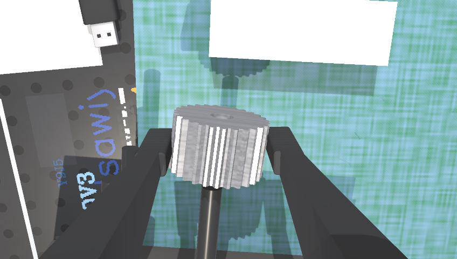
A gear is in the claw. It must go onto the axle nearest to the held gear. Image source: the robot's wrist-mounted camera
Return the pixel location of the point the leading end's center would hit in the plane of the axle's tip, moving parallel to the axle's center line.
(213, 190)
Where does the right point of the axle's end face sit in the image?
(222, 187)
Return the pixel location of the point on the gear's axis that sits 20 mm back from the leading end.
(221, 122)
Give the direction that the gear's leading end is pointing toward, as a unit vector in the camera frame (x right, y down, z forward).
[-0.13, 0.96, 0.26]
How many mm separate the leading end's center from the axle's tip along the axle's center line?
9.1 mm
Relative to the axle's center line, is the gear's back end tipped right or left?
right
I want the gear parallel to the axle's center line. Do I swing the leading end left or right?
right
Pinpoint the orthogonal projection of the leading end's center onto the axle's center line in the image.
(213, 166)
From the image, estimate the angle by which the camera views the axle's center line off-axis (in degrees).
67°
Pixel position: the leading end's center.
(215, 169)
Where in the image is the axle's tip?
(212, 186)
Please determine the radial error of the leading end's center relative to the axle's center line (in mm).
3.8 mm
